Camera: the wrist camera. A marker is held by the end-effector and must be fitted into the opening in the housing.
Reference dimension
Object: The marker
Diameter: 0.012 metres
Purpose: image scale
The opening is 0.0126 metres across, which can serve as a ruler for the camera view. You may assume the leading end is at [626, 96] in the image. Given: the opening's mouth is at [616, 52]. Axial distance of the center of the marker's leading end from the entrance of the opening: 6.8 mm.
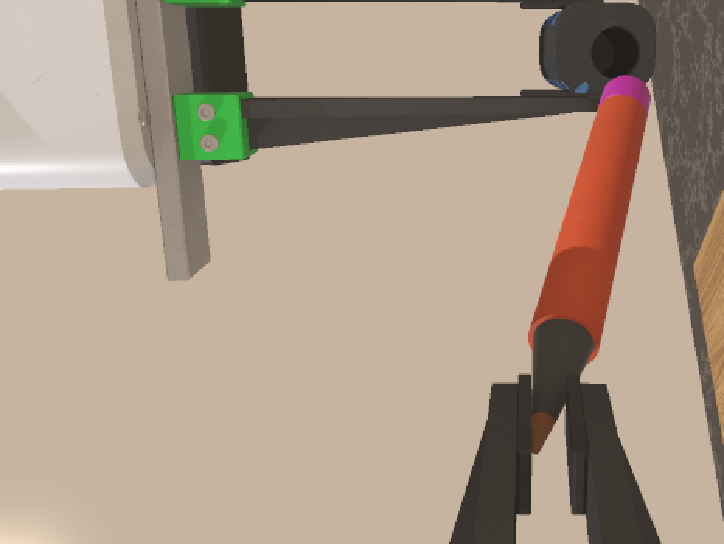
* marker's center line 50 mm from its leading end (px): [598, 206]
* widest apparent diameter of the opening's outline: 52 px
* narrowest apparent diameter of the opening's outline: 49 px
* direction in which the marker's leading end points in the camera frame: [0.21, -0.62, 0.76]
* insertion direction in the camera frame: [-0.08, -0.26, 0.96]
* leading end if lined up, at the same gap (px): [621, 52]
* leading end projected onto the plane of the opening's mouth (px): [621, 95]
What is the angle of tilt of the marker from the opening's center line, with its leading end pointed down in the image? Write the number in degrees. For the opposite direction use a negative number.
-23
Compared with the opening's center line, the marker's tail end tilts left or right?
left
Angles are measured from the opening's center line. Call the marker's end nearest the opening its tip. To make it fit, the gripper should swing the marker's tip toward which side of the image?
Left
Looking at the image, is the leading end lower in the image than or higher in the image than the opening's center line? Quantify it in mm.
lower, 10.4 mm
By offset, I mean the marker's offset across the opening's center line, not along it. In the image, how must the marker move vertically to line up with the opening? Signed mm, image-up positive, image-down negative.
+10.4 mm
